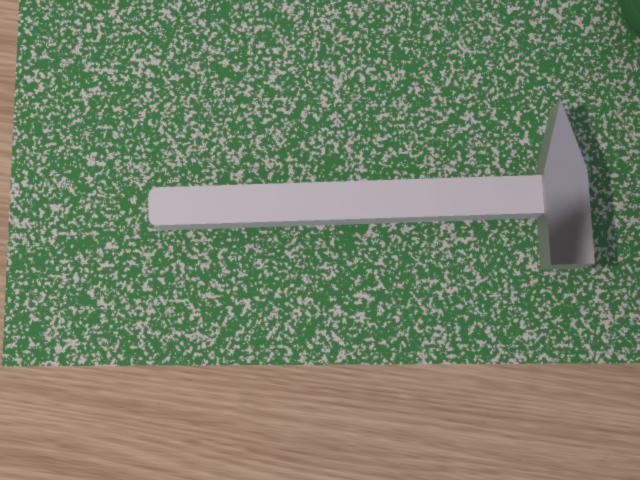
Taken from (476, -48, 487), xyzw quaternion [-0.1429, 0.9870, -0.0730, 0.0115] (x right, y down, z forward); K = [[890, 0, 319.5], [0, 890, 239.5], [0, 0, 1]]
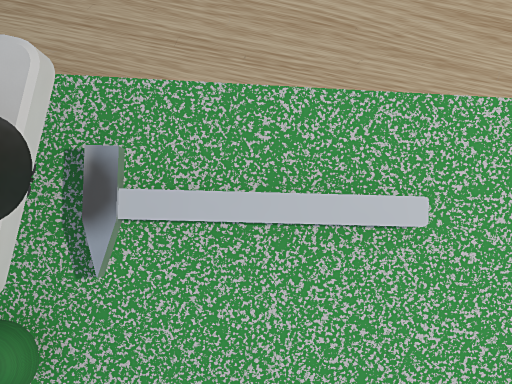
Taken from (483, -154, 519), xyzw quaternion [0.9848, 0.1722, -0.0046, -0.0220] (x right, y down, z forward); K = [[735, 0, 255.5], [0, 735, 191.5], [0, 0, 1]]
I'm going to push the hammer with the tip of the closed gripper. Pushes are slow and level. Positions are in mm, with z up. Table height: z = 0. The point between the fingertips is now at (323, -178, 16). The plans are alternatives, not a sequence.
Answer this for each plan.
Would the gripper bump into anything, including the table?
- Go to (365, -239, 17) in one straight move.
No
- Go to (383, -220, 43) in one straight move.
No
